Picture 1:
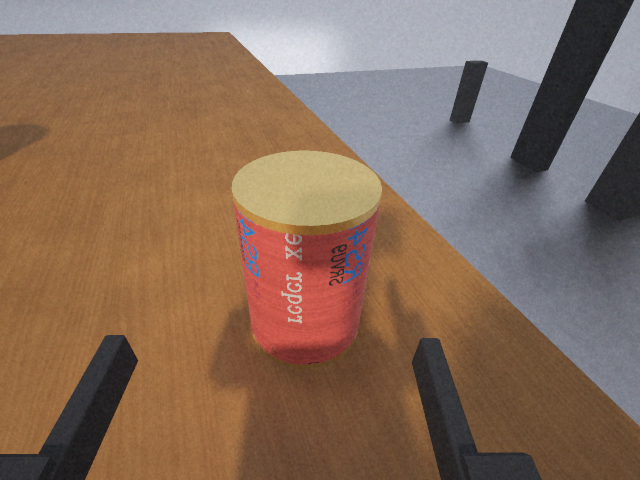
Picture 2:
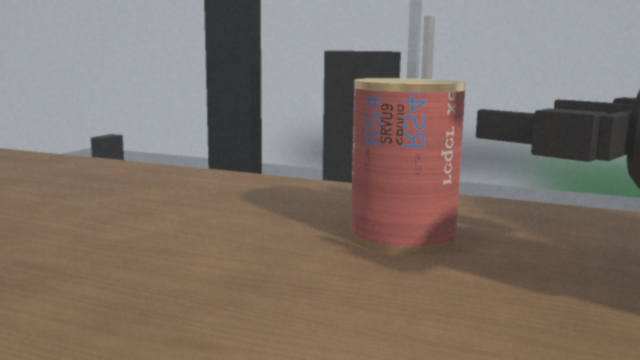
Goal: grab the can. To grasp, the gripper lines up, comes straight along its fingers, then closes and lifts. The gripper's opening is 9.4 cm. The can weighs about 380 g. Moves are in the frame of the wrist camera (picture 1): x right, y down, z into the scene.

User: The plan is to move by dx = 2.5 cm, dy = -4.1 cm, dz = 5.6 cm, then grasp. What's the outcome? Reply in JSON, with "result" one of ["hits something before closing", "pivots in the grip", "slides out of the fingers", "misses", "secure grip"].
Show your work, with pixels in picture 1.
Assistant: Open fingertips: (246, 228) and (433, 232)
Their height above the table: 9.2 cm
Way in: a finger hits the can at (242, 224).
Answer: {"result": "hits something before closing"}

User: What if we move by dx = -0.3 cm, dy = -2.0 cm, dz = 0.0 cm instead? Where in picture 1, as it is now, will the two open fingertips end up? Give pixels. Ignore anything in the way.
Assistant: (122, 286) and (404, 290)

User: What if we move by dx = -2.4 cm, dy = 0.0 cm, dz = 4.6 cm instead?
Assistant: (137, 315) and (338, 317)
